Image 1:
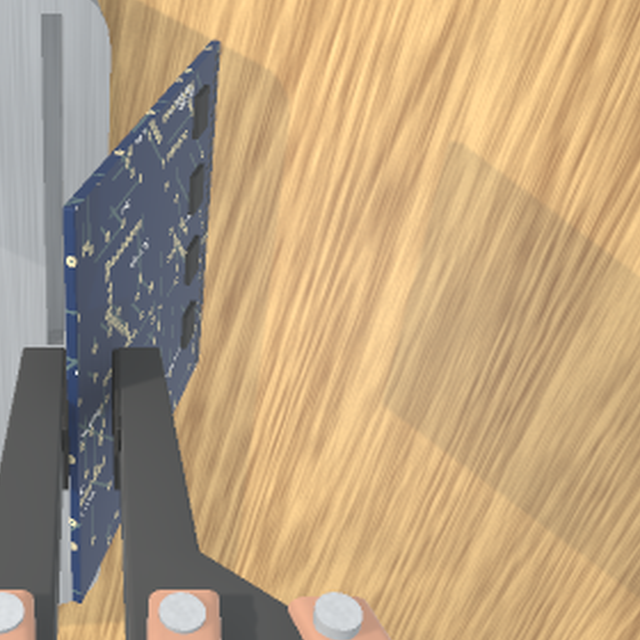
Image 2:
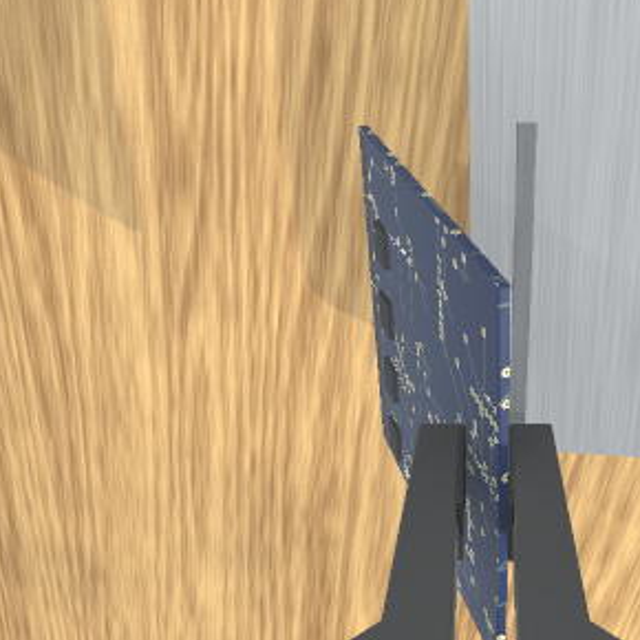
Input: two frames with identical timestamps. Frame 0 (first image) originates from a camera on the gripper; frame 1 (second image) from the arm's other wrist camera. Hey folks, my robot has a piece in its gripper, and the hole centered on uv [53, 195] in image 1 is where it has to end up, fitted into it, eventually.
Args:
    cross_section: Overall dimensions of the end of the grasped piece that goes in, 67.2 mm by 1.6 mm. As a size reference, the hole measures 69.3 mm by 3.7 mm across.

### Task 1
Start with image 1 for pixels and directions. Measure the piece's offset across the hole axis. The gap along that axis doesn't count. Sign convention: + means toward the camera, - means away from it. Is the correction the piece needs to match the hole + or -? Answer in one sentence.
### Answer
The correction is +.
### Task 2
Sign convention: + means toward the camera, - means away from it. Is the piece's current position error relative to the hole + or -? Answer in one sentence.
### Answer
The error is -.
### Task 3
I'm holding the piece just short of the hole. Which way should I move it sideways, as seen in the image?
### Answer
Left.
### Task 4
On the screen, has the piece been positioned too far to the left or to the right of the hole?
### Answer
It has been positioned too far to the right.
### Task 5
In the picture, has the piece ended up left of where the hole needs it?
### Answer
No
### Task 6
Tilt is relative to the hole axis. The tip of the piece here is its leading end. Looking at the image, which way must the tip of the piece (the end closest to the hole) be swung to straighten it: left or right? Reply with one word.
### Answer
left
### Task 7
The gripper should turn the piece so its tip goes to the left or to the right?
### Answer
So the tip goes to the left.
